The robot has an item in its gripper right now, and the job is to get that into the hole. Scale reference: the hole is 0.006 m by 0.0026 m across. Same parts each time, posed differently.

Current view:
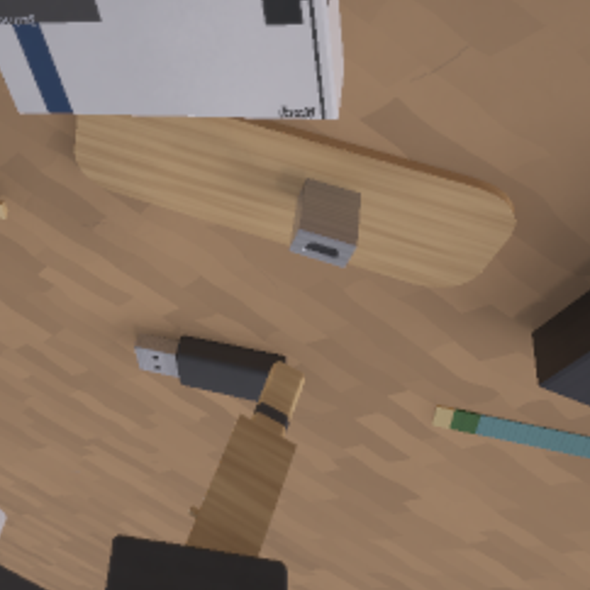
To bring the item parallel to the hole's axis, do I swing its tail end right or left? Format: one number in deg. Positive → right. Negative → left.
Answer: 11
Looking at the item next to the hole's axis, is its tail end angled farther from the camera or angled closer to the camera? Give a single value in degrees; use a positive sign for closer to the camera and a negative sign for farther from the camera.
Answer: 4
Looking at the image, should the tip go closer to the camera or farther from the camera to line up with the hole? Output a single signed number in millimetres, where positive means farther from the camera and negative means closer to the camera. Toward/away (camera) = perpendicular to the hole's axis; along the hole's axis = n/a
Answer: -1
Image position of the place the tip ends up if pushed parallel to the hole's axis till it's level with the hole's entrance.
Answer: (306, 249)

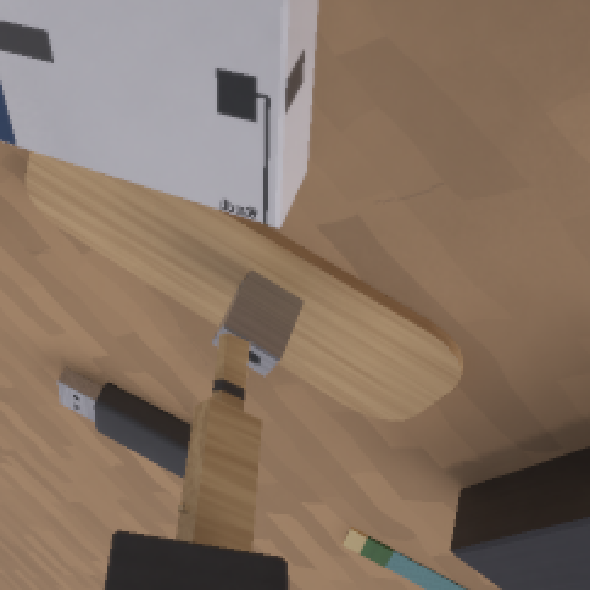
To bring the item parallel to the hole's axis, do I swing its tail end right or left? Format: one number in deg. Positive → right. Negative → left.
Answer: -16
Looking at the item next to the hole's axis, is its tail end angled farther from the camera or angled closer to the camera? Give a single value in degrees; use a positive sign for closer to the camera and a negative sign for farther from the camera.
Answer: -3
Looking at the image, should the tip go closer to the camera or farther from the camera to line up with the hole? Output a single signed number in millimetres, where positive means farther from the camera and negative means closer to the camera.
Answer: 5
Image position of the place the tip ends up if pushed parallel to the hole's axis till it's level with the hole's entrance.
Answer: (240, 330)

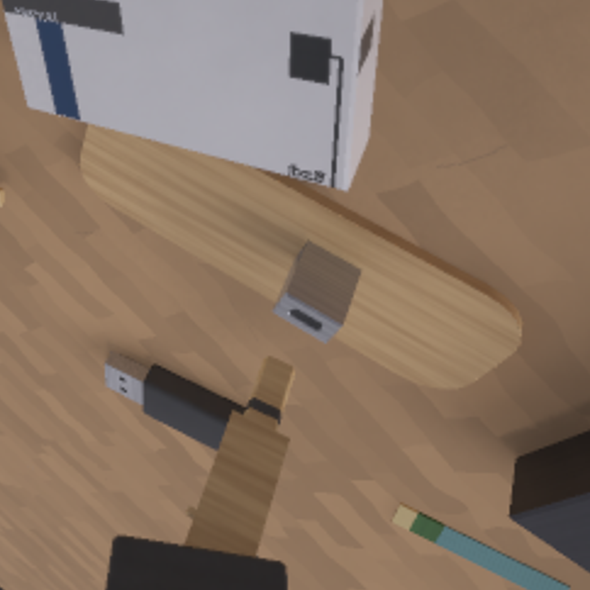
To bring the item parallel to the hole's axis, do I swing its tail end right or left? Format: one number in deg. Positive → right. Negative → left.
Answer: -3
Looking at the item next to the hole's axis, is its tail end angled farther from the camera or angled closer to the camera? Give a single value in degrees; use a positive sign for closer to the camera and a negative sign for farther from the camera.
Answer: 0
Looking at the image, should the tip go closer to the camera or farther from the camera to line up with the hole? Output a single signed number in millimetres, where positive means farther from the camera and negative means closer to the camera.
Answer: 1
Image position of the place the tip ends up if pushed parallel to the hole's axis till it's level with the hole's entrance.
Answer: (300, 312)

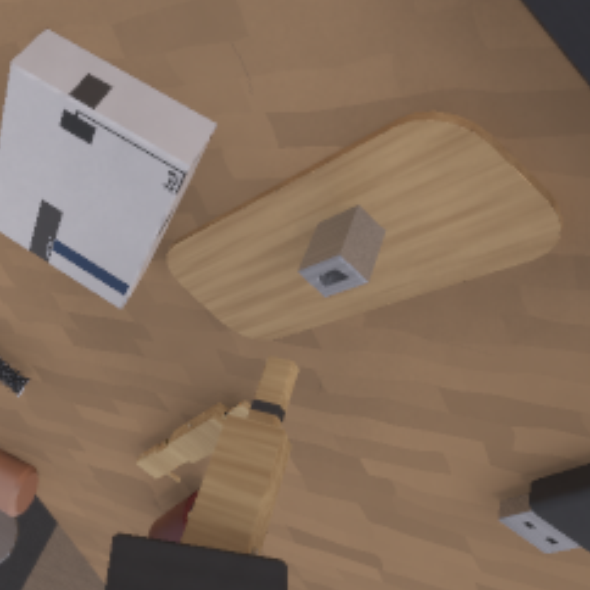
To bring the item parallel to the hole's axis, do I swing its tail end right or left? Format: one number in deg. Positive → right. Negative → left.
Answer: -3
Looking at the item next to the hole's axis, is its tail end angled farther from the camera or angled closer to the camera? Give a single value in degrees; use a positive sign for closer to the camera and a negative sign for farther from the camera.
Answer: -2
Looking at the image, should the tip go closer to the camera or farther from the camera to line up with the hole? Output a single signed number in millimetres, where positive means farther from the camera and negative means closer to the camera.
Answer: -2
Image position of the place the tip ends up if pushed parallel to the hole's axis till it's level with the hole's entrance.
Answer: (315, 278)

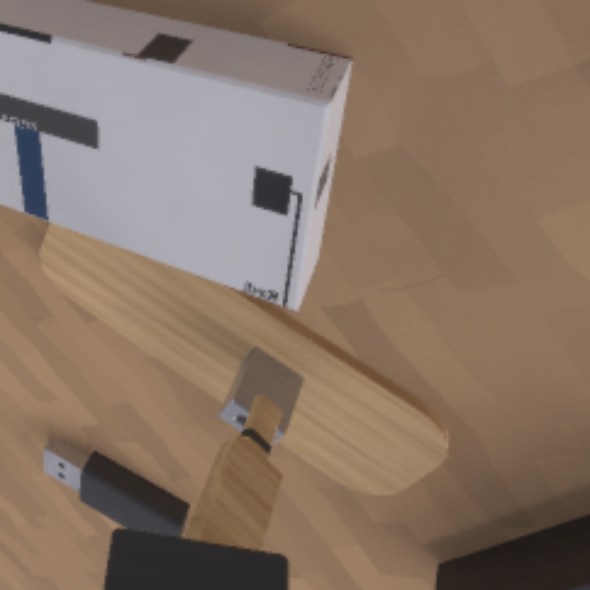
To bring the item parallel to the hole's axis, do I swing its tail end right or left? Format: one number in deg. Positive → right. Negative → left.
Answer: -1
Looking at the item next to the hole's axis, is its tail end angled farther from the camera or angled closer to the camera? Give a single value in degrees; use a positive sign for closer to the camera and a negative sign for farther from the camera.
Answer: 10
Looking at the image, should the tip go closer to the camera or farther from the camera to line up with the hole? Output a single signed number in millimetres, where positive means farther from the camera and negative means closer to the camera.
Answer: 10
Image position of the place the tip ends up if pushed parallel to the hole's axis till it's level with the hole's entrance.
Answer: (271, 400)

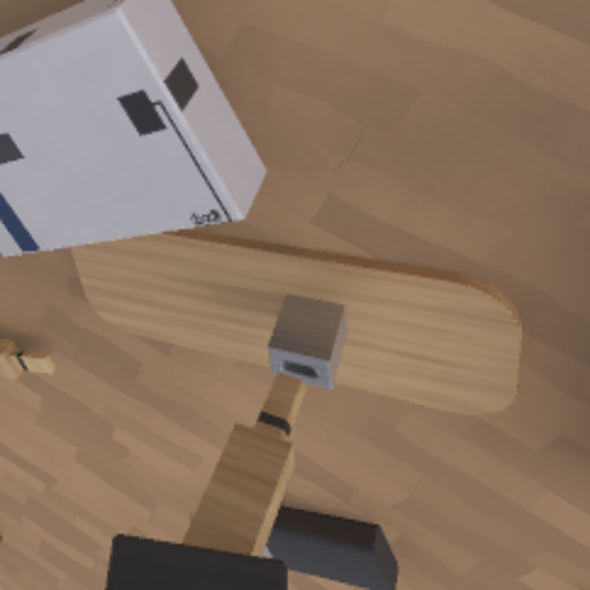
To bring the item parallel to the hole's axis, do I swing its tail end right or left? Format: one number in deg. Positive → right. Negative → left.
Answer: 4
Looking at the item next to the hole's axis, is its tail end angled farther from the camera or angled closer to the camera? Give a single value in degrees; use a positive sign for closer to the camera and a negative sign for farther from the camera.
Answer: -1
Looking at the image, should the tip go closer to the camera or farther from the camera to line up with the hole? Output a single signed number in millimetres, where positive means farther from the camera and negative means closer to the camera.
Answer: 4
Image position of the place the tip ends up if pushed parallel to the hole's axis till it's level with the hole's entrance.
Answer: (298, 355)
